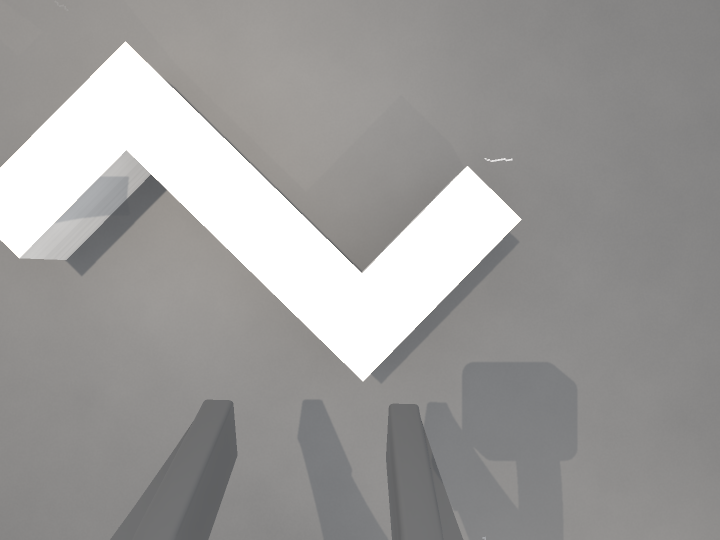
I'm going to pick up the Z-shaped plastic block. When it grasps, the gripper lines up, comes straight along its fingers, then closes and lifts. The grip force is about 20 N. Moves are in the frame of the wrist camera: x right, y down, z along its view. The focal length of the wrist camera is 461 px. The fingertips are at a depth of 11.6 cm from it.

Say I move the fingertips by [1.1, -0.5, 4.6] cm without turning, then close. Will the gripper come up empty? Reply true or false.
true
